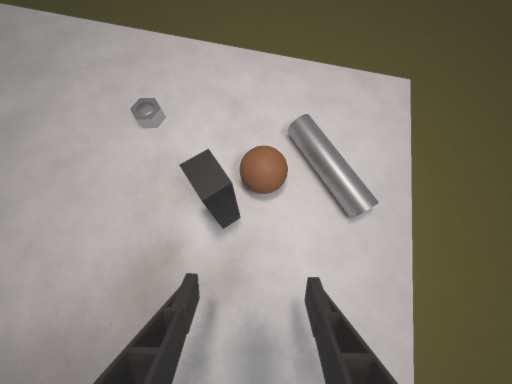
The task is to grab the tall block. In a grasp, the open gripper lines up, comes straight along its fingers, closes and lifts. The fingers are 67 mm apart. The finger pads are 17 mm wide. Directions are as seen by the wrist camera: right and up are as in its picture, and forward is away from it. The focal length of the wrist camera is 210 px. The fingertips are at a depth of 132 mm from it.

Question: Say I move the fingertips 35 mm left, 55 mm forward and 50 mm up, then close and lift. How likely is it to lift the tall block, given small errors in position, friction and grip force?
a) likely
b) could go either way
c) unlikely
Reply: b

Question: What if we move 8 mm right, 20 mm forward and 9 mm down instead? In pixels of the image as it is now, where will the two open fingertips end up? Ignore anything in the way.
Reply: [217, 286] and [309, 288]

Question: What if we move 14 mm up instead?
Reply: [199, 264] and [305, 267]

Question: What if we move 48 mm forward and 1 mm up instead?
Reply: [214, 260] and [292, 262]

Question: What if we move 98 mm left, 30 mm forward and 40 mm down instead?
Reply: [82, 320] and [169, 323]
